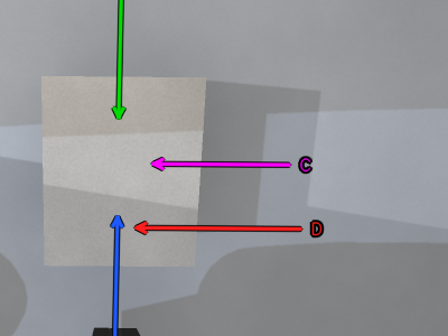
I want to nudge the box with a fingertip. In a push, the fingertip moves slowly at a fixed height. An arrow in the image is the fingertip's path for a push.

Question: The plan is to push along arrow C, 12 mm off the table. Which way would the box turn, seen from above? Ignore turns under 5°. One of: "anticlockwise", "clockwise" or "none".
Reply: none
